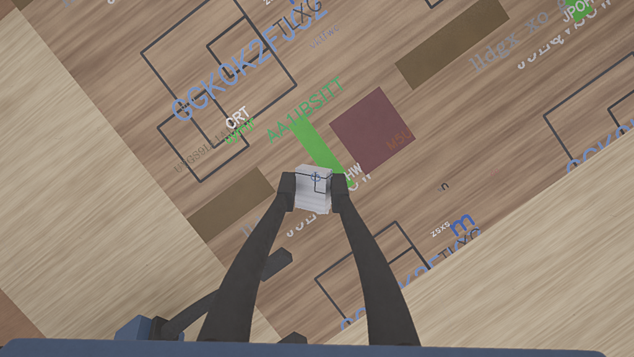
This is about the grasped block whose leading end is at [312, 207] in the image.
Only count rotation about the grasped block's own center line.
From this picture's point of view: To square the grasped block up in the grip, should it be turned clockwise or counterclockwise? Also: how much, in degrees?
counterclockwise, 25°

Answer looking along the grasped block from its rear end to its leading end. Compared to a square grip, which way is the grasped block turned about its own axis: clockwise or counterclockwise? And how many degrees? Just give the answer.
clockwise, 25°

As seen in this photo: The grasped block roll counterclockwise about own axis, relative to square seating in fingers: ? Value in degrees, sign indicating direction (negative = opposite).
-25

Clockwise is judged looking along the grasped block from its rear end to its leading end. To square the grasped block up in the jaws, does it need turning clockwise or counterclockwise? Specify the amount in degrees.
counterclockwise, 25°
